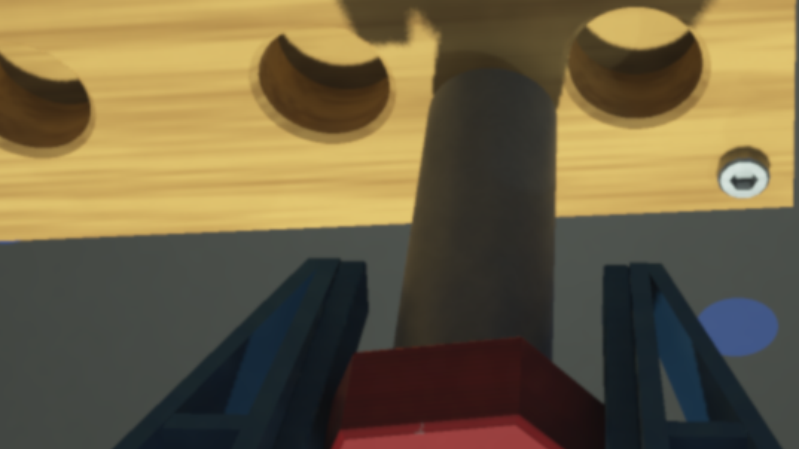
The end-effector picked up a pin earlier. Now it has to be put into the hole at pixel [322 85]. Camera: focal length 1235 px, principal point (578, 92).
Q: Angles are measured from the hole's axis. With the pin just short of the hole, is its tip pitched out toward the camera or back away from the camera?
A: Out toward the camera
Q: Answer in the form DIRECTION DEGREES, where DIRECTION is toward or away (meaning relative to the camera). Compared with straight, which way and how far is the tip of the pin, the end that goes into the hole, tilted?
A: toward 2
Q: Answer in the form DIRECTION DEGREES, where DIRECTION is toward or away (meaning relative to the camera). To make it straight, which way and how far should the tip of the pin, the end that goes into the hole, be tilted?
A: away 2
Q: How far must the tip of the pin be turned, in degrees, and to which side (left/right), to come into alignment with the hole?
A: 3 degrees, right
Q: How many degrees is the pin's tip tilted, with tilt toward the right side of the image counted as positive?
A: -3°
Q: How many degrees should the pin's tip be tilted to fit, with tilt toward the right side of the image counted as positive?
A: 3°
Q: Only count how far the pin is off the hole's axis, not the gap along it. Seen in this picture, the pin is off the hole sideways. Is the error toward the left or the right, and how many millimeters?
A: Toward the right, 18.0 mm
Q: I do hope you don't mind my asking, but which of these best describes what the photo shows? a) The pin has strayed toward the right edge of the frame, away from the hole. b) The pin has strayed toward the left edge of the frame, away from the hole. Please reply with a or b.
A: a
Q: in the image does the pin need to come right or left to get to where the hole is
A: left
